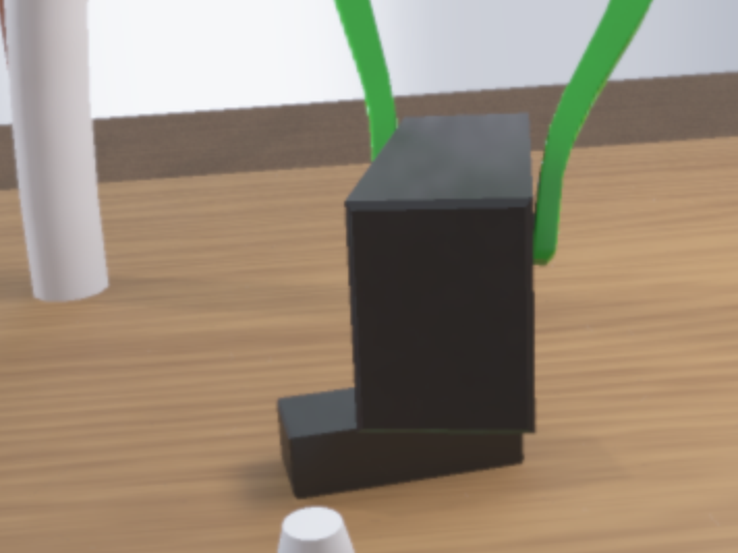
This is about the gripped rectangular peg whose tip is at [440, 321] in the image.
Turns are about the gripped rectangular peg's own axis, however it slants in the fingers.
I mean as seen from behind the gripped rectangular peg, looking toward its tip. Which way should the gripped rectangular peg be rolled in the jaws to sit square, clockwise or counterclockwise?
Counterclockwise

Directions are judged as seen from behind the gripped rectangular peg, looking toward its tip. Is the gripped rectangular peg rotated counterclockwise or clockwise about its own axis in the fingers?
Clockwise
